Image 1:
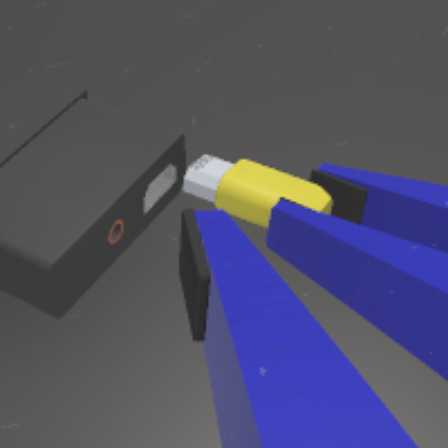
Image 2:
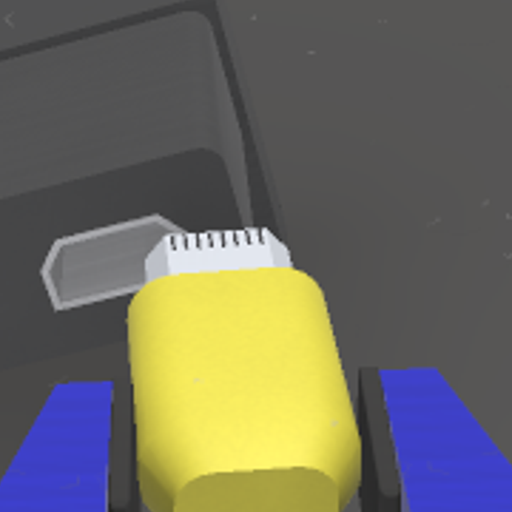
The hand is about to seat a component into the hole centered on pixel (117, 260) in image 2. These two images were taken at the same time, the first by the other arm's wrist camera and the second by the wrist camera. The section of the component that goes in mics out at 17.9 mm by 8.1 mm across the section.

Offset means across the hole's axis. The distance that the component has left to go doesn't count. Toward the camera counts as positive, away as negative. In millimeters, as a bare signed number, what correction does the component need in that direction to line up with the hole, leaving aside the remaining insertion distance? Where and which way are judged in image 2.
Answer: -3.5

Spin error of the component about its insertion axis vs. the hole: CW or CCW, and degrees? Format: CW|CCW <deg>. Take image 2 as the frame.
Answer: CW 13

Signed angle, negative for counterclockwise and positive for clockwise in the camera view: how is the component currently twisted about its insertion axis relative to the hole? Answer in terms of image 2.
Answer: 13°

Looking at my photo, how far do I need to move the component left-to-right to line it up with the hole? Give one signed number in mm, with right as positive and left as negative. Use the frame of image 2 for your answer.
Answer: -12.6 mm

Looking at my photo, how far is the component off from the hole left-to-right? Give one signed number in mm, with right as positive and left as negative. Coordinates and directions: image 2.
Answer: +12.6 mm

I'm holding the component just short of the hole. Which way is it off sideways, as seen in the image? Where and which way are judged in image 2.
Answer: Right.

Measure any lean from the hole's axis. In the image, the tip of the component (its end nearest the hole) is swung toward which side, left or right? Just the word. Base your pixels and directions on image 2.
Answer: left

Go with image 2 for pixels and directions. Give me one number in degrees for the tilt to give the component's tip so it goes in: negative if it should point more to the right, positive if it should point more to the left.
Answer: -2°

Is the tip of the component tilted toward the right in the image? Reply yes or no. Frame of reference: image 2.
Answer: no
